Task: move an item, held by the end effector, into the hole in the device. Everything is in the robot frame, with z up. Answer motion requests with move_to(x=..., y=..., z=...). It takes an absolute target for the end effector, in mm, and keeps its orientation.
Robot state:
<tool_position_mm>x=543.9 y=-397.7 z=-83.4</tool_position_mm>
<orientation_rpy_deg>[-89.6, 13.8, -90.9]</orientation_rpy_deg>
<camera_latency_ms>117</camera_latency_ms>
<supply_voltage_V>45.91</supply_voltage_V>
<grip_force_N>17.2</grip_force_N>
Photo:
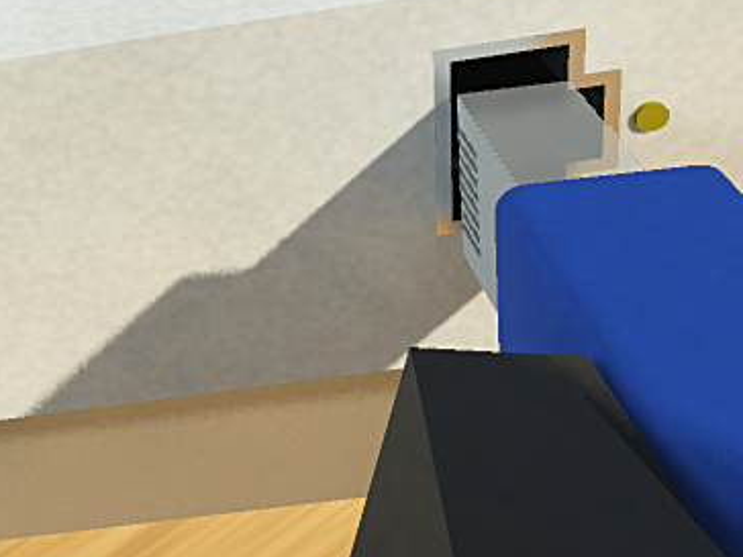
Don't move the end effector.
move_to(x=543.9, y=-397.7, z=-83.4)

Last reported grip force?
17.2 N
